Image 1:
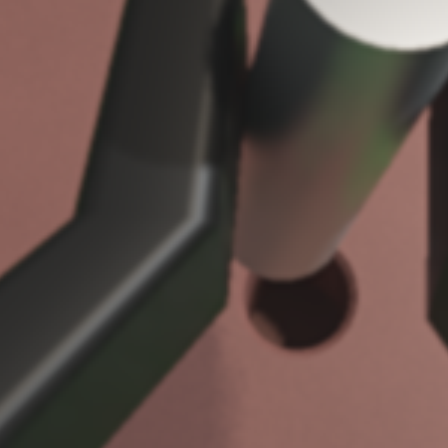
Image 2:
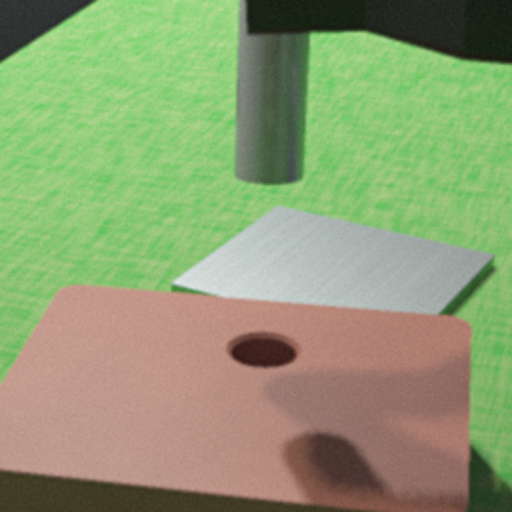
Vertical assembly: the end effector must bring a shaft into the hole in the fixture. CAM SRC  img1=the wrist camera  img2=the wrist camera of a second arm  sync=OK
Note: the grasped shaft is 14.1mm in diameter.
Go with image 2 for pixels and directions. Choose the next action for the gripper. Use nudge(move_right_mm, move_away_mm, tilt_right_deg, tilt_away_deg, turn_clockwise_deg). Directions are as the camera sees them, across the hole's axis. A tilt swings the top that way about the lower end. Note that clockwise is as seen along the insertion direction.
nudge(0.0, 1.8, 0, -7, 0)
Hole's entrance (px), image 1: (296, 293)
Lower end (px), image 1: (280, 212)
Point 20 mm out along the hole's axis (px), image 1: (297, 258)
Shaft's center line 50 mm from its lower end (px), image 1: (353, 45)
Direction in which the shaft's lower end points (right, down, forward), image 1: [-0.10, 0.44, 0.89]
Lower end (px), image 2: (268, 175)
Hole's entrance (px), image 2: (263, 349)
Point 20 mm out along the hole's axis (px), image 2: (266, 265)
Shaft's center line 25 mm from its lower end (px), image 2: (273, 50)
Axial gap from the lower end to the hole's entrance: 40.6 mm
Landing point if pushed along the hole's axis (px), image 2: (263, 353)
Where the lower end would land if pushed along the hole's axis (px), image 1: (283, 293)
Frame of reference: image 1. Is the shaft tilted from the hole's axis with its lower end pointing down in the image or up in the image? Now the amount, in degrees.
Up, 1 degree
